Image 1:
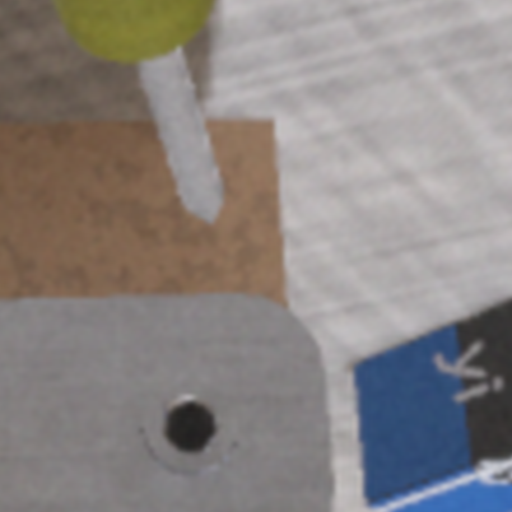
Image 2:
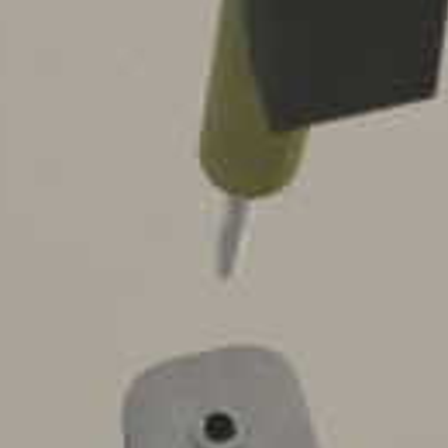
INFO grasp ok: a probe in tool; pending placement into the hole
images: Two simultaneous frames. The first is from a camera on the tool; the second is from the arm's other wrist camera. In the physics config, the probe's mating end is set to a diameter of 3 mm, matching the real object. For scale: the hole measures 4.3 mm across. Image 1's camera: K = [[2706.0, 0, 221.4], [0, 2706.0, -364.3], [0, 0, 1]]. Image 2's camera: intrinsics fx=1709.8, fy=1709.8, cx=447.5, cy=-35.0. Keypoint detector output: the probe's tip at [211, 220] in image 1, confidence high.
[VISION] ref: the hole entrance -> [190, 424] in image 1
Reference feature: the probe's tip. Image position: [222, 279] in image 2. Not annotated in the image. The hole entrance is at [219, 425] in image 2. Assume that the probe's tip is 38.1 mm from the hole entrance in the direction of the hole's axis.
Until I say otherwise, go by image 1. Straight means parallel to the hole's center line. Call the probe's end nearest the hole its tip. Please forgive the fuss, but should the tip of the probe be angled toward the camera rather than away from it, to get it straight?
Yes
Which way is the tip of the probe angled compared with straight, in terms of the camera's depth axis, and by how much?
Away from the camera, 2°
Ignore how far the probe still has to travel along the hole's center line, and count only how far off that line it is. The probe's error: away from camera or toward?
Away from the camera.
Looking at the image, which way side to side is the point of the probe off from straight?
Right
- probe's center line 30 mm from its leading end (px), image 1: [149, 27]
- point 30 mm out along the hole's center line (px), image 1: [213, 281]
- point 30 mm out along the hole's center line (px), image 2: [228, 308]
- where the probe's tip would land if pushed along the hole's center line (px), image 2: [212, 431]
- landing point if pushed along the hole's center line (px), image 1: [182, 410]
